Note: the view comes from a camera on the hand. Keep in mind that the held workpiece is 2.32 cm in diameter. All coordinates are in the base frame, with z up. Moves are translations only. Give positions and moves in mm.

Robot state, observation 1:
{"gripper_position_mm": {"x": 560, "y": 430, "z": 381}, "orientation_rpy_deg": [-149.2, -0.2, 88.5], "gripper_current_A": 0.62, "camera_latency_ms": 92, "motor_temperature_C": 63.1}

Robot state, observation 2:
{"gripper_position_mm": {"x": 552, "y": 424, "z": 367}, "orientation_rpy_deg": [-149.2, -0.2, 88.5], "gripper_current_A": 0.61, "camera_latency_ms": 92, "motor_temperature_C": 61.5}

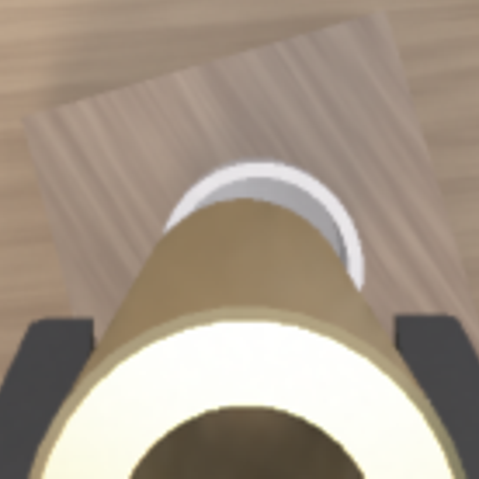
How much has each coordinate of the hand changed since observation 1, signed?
{"x": -8, "y": -6, "z": -14}
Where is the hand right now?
{"x": 552, "y": 424, "z": 367}
